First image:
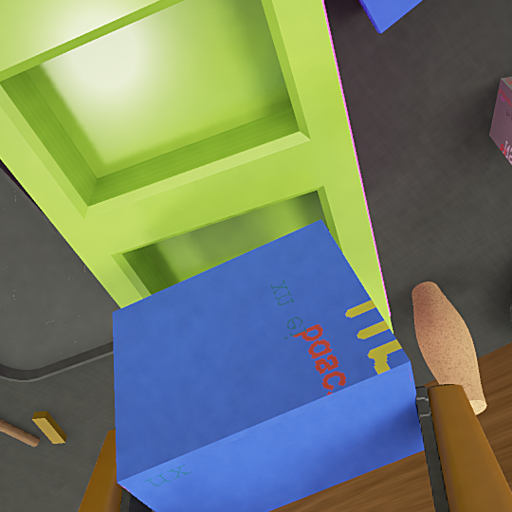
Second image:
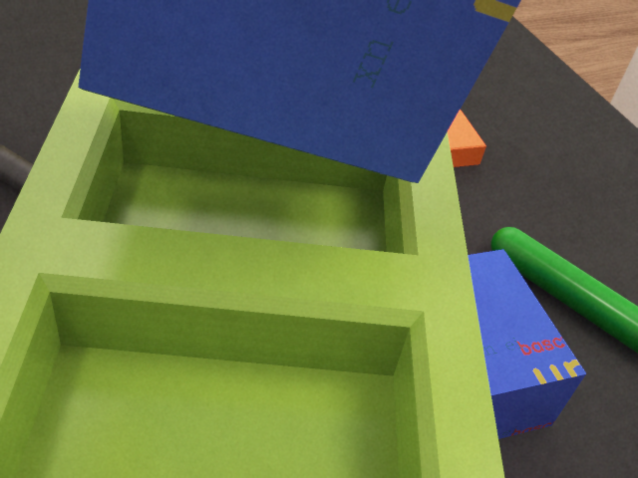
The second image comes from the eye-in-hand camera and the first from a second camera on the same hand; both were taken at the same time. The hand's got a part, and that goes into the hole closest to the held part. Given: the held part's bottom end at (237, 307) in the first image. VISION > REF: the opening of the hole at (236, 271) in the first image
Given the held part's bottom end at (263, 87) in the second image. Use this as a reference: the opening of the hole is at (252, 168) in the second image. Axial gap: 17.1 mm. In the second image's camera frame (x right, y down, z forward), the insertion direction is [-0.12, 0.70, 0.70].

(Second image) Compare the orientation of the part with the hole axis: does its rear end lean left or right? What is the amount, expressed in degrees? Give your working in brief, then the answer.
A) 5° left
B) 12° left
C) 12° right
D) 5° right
Leading end at (263, 87)
10 mm back along its center line: (279, 39)
If it were straight, that would be at (267, 36)
The difference has a component of 12.0 px right
At about 6.04 px/mm, that's 12.0 / 6.04 = 2.0 mm
Its rear end leans asin(2.0 / 10) = 12° that way, so its leading end points left
So: C
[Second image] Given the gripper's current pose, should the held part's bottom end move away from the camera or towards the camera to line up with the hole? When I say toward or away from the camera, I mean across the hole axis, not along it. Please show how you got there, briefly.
The second image: leading end at (263, 87), hole at (252, 168)
The first image: leading end at (237, 307), hole at (236, 271)
Let g be the gap along the axis, d the offset away from the second image's camera, and s the offset to the right in the second image
s ≈ 0.8 mm
In the second image it looks 14.3 mm out along the axis: 0.77 g + 0.64 d = 14.3
In the first image it looks 9.7 mm out along the axis: 0.65 g - 0.7 d - 0.29 s = 9.7
Solving: g = 17.1 mm, d = 1.7 mm
So: towards
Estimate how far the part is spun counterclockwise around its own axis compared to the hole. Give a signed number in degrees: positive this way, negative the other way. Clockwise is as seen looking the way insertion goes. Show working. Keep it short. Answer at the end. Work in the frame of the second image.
Across its leading end, its midline runs from (106, 41) to (406, 130)
Matched to the hole, that would run from (106, 41) to (406, 130)
So it's rolled about 0°
So: 0
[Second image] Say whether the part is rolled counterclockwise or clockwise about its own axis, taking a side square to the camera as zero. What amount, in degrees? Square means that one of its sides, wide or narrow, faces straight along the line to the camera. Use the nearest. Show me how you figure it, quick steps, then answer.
Across its leading end, its midline runs from (106, 41) to (406, 130)
Square to the camera, that would run from (110, 34) to (406, 138)
So it's rolled about 5° counterclockwise
So: counterclockwise, 5°
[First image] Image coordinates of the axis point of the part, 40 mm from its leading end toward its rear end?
(275, 428)
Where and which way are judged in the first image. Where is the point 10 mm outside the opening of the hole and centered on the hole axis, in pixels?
(237, 294)
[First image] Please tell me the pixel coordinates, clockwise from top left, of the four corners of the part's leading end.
(116, 311), (318, 221), (343, 304), (171, 378)
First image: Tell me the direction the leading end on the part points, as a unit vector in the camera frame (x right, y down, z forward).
[-0.23, -0.67, 0.70]
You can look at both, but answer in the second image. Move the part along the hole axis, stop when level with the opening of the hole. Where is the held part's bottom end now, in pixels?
(256, 163)
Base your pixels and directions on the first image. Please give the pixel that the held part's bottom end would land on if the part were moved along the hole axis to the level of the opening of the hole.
(236, 266)
